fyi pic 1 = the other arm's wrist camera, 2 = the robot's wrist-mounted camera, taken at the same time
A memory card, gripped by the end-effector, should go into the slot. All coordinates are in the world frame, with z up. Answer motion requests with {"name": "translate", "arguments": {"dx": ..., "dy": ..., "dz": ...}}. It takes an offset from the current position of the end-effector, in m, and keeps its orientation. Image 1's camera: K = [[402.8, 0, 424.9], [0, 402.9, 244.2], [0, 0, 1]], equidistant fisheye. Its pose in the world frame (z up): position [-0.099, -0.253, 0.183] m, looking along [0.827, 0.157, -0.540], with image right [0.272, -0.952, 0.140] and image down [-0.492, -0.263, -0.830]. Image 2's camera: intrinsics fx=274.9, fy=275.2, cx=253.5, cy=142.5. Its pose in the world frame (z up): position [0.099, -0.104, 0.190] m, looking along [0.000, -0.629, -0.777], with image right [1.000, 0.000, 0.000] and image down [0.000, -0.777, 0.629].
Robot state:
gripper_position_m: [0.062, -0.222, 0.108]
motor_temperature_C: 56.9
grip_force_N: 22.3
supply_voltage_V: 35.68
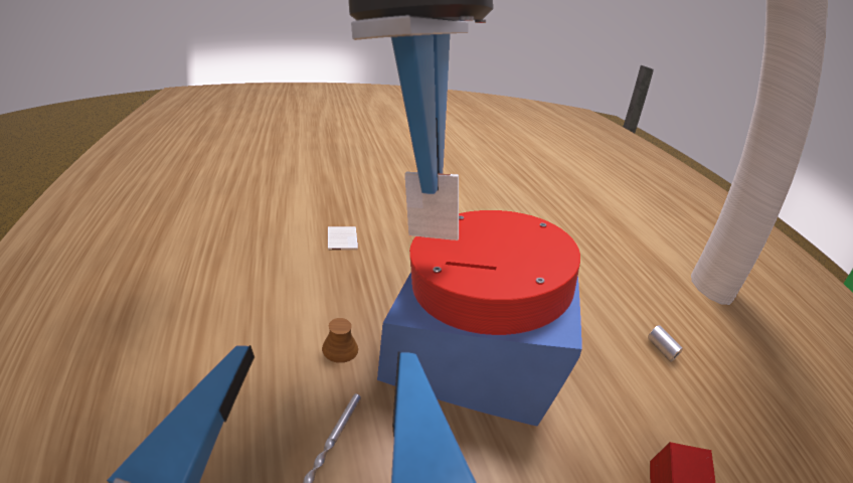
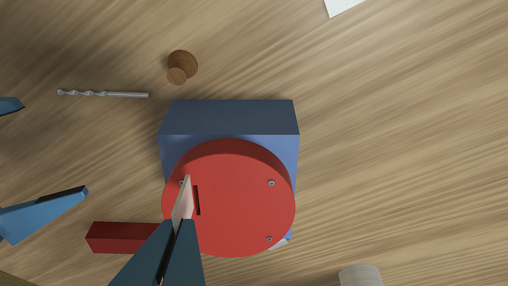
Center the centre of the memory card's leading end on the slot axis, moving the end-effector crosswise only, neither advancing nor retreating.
{"name": "translate", "arguments": {"dx": 0.000, "dy": -0.018, "dz": 0.004}}
